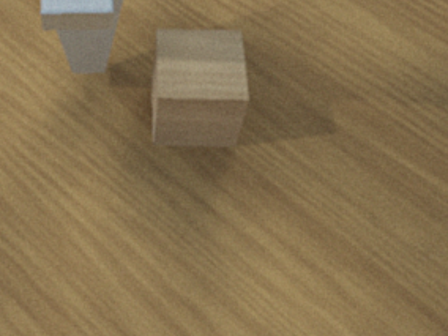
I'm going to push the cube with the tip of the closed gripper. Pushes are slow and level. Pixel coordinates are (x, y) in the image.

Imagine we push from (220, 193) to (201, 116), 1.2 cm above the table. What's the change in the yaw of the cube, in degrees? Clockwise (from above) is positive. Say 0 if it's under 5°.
0
